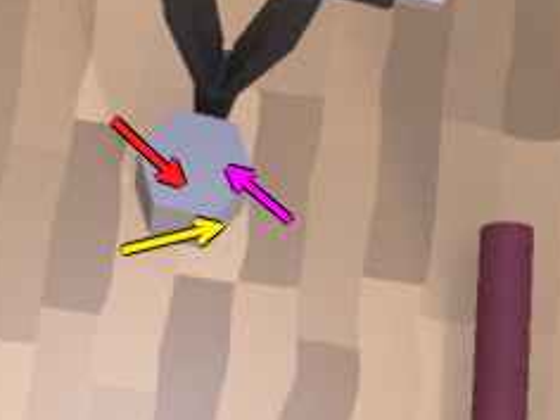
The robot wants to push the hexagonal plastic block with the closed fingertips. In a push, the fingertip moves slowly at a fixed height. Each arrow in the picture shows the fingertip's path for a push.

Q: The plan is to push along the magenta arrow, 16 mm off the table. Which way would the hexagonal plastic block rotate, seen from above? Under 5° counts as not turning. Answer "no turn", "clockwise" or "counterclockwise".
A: counterclockwise
